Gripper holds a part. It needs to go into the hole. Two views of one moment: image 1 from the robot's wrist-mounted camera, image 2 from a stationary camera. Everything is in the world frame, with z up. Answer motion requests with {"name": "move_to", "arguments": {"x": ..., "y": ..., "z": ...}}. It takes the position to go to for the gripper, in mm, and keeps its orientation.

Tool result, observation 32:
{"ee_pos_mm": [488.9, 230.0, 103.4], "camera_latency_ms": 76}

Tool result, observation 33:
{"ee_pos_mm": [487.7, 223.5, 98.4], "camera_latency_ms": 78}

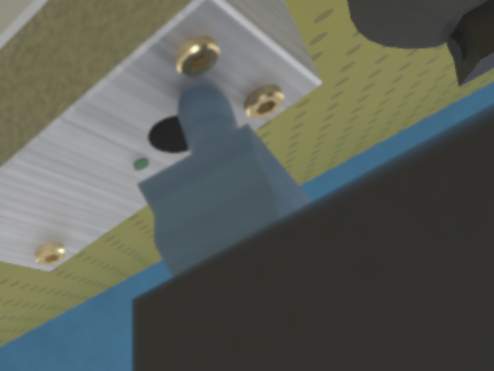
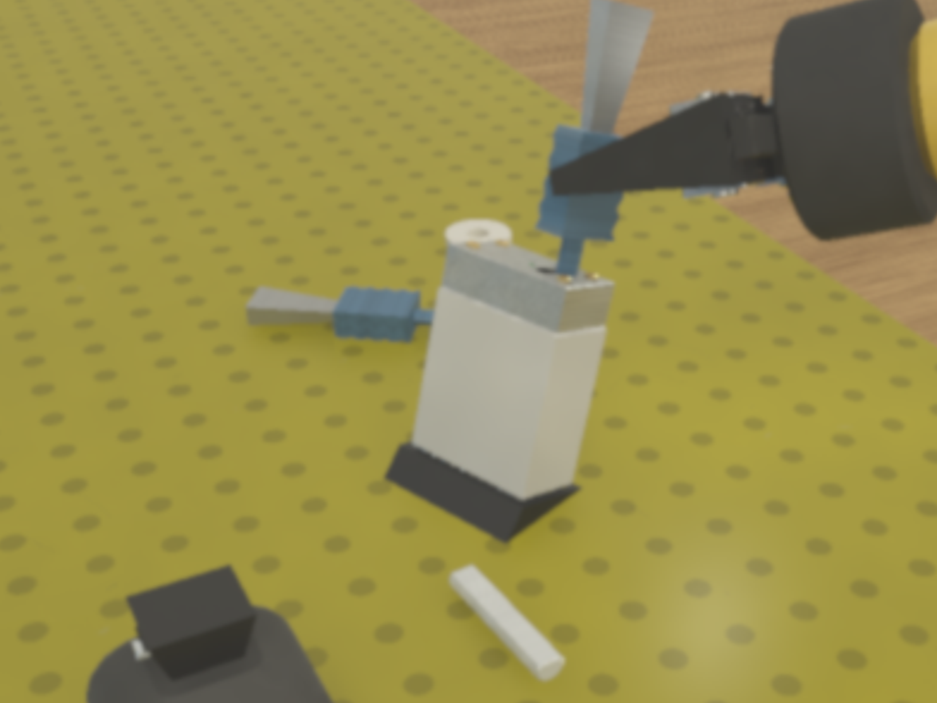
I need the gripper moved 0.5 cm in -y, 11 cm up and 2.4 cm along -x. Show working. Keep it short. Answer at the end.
Now at [487.7, 223.5, 98.4]
Move by [-24.0, -5.0, 110.0]
x: 487.7 - 24.0 = 463.7
y: 223.5 - 5.0 = 218.5
z: 98.4 + 110.0 = 208.4
Answer: {"name": "move_to", "arguments": {"x": 463.7, "y": 218.5, "z": 208.4}}
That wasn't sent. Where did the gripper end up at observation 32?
[488.9, 230.0, 103.4]
